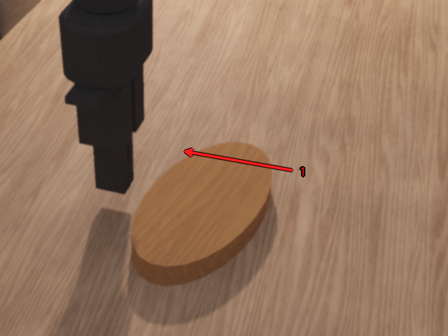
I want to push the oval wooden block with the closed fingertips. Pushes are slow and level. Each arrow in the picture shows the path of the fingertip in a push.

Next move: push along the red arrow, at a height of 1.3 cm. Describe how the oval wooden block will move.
It slides, and turns counterclockwise by about 45° (seen from above).
